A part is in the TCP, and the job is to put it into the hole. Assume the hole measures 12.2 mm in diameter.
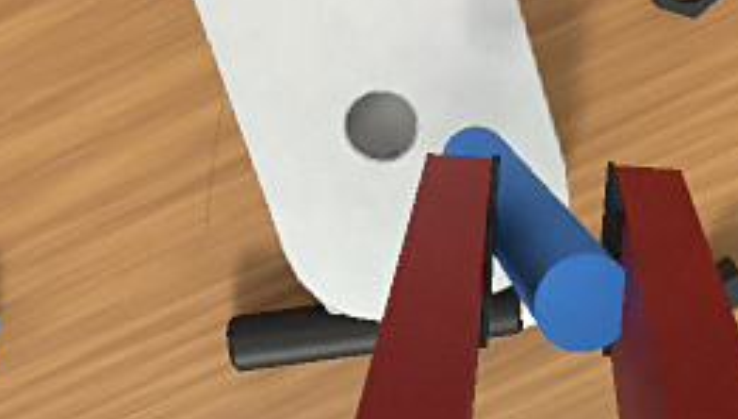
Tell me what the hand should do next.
Tilt the part's back end 6.8° left and 2.4° down in the image, pivoting on its tip. Move the part 16 mm left and 3 mm up in the image. Then guide it straight in.
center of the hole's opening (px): (381, 126)
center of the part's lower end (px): (475, 160)
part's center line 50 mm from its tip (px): (535, 239)
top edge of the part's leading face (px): (475, 126)
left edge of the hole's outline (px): (346, 127)
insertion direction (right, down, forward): [-0.06, -0.29, 0.96]
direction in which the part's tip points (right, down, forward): [-0.18, -0.24, 0.95]
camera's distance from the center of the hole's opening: 23.8 cm
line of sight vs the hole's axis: 13.1°
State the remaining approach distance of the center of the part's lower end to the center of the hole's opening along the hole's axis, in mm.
Hard to tell from nearly end-on: probably 5 to 30 mm. A look from the side would help.
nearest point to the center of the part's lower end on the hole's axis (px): (378, 147)
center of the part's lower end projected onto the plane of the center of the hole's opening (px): (472, 139)
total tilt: 7.2°
